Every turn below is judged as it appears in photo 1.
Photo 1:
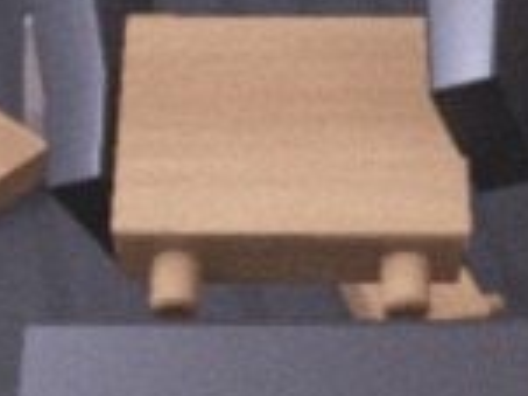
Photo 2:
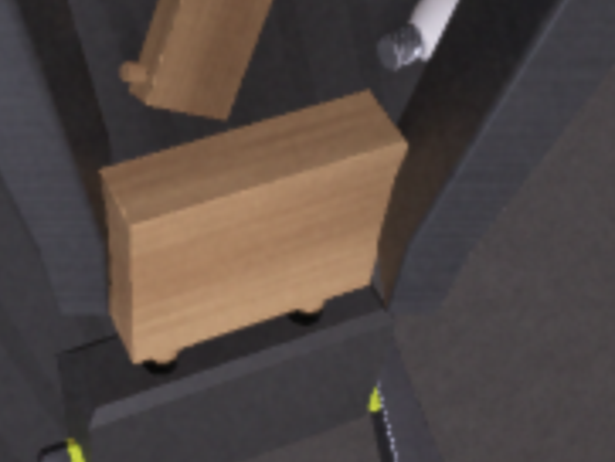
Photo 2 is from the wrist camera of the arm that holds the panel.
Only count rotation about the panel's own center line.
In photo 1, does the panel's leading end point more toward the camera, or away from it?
toward
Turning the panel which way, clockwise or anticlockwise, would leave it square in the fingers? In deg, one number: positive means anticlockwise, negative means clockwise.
+22.4
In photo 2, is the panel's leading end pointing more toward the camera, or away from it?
away
